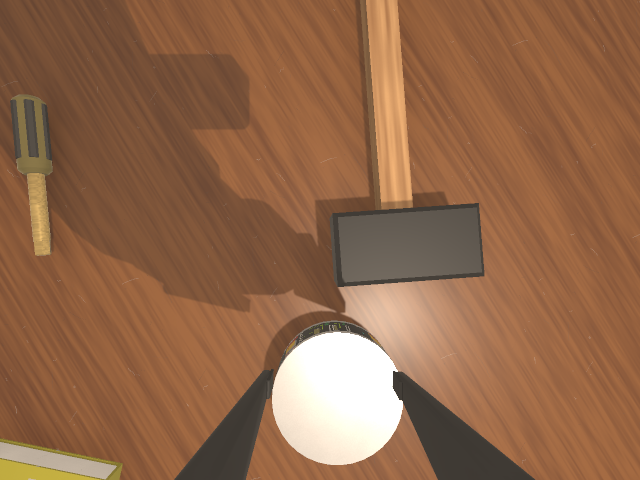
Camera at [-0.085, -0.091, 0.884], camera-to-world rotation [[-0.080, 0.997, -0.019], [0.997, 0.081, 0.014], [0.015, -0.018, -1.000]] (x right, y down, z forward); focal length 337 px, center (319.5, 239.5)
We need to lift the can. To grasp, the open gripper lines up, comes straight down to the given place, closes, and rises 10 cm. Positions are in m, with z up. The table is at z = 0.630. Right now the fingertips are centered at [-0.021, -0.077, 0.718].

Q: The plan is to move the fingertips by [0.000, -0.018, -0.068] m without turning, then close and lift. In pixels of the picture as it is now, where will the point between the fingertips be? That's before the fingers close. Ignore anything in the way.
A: [301, 336]

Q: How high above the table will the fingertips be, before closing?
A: 0.020 m

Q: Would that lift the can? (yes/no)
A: no
